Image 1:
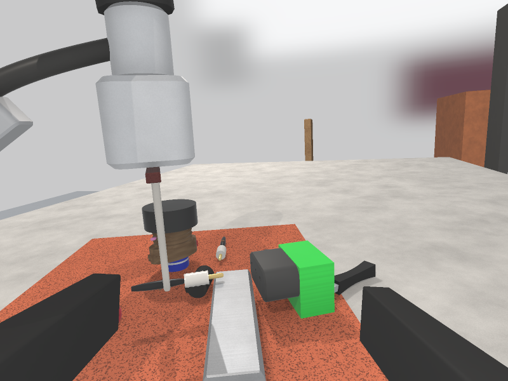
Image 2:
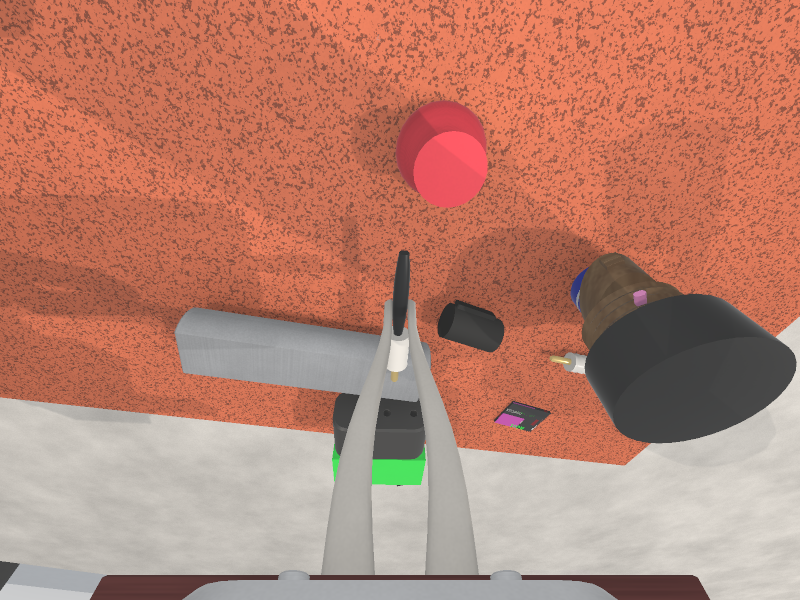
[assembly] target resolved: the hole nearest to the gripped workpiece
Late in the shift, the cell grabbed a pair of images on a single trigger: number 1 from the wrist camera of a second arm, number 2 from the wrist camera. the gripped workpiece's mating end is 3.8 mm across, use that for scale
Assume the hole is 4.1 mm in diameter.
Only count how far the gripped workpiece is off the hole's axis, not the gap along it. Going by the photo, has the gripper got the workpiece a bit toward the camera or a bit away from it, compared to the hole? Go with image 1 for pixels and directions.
A bit away from the camera, 2.3 mm.

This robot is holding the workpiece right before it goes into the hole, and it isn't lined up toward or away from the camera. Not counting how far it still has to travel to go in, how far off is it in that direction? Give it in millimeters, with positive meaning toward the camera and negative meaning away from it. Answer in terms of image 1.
-2.3 mm

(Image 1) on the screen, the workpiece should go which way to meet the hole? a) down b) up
a
